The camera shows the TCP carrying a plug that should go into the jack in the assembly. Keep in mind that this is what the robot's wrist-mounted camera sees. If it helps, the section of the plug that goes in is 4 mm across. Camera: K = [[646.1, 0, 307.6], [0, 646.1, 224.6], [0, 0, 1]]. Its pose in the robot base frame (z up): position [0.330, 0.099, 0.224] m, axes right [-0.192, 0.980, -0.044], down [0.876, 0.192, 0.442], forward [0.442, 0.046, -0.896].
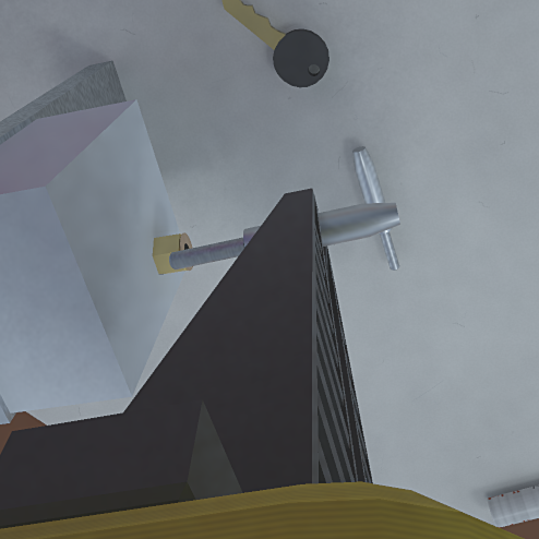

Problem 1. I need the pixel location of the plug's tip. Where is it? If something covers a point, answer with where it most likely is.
(171, 261)
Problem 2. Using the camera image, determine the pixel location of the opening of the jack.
(187, 251)
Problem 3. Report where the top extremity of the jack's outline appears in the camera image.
(185, 243)
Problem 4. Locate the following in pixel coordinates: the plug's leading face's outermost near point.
(169, 262)
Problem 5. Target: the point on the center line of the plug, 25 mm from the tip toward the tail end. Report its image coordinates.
(279, 238)
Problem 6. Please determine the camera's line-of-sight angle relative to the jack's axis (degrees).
72
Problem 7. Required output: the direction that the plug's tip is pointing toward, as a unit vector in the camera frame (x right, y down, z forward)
[-0.97, 0.21, 0.13]
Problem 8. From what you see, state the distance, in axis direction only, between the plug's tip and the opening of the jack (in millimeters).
1.8
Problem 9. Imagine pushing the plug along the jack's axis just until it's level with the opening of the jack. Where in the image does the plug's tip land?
(163, 262)
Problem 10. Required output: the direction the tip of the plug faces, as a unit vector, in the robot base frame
[0.42, -0.91, 0.02]
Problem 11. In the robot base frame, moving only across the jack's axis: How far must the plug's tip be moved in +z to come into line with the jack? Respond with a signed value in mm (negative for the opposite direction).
-16.3
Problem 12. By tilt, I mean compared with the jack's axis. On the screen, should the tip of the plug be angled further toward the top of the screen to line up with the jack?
Yes
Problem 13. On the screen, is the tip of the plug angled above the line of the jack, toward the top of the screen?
No
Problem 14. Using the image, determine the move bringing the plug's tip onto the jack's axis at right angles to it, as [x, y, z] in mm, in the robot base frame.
[5.7, 2.4, -16.3]
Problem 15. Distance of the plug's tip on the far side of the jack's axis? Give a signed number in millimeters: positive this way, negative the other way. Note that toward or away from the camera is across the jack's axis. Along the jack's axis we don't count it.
-17.3
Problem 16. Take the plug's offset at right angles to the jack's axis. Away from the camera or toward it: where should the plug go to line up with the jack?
Away from it
